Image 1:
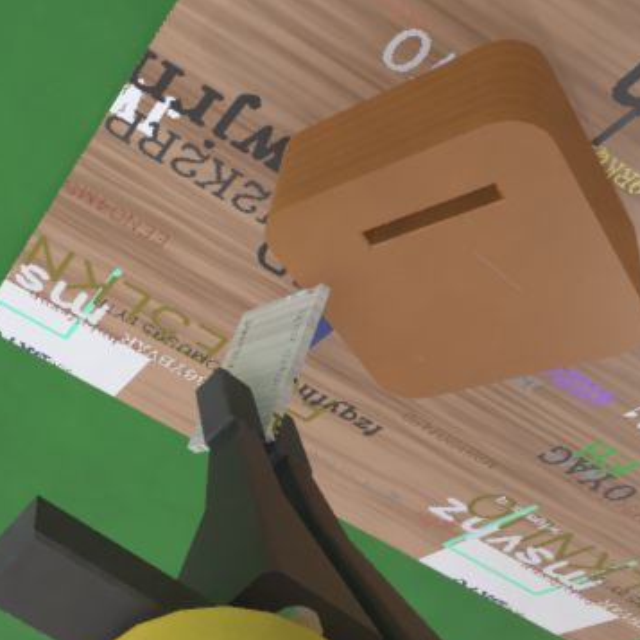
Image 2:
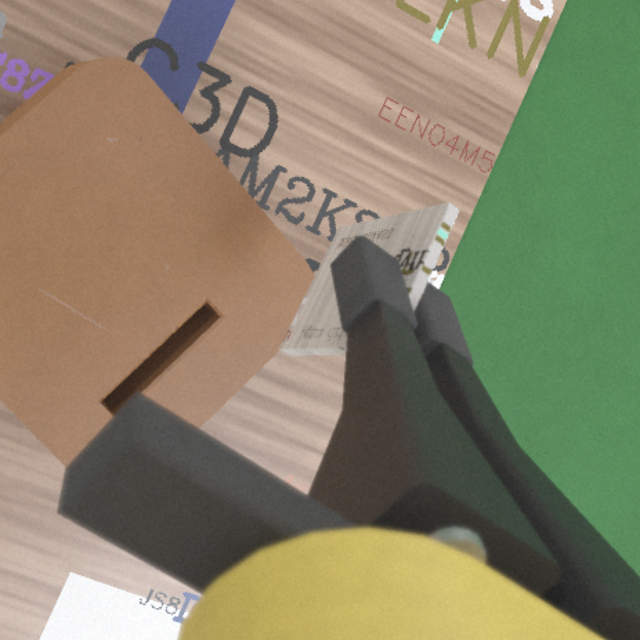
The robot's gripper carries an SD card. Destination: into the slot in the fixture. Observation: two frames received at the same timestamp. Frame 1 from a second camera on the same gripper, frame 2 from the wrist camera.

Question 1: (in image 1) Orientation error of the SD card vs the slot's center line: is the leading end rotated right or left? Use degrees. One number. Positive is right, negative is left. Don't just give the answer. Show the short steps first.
Leading end at (284, 300)
10 mm back along its center line: (268, 343)
If it were straight, that would be at (277, 338)
The difference has a component of 9.1 px left
At about 5.4 px/mm, that's 9.1 / 5.4 = 1.7 mm
Its tail end leans asin(1.7 / 10) = 10° that way, so its leading end points right
So: 10
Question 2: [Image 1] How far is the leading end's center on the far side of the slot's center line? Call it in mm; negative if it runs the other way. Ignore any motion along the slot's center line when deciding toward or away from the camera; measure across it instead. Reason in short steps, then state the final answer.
Image 1: leading end at (284, 300), slot at (429, 218)
Image 2: leading end at (313, 290), slot at (161, 359)
Let g be the gap along the axis, d the offset away from image 1's camera, and s the offset to the right in image 1
s ≈ -24.3 mm
In image 1 it looks 16.4 mm out along the axis: 0.64 g + 0.76 d + 0.08 s = 16.4
In image 2 it looks 9.9 mm out along the axis: 0.33 g - 0.77 d - 0.56 s = 9.9
Solving: g = 15.2 mm, d = 11.3 mm
So: 11.3
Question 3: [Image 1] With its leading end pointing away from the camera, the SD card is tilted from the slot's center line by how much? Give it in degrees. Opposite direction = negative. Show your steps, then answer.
Leading end at (284, 300)
10 mm back along its center line: (268, 343)
If it were straight, that would be at (277, 338)
The difference has a component of 7.2 px away from the camera
At about 3.52 px/mm, that's 7.2 / 3.52 = 2.0 mm
Its tail end leans asin(2.0 / 10) = 12° that way, so its leading end points toward the camera
So: -12
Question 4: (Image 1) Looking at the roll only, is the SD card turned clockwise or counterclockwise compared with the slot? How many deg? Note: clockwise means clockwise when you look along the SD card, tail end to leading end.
counterclockwise, 14 degrees
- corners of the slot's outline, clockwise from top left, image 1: (361, 234), (494, 185), (503, 200), (371, 247)
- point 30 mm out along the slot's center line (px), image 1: (422, 334)
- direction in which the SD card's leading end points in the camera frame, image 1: [0.41, -0.81, 0.42]
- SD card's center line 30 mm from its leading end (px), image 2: (415, 276)
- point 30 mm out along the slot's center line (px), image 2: (207, 406)
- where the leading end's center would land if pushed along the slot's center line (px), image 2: (282, 276)
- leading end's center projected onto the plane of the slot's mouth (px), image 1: (295, 248)
